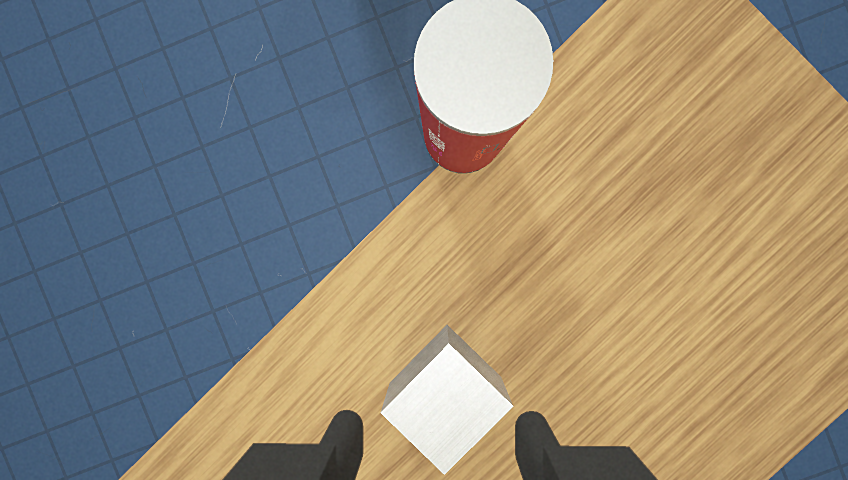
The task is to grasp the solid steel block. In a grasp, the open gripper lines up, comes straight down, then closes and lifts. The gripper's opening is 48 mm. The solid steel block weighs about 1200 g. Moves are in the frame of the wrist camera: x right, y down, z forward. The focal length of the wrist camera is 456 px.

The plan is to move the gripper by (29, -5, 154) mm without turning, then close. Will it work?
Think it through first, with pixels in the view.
Open fingertips: (438, 328) and (512, 328)
Their height above the table: 11 mm
Way in: a finger hits the solid steel block at (436, 356).
Answer: No.

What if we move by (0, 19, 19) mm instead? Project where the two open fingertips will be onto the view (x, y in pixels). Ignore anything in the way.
(371, 465) and (503, 467)

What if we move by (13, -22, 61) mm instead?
(410, 329) and (516, 329)
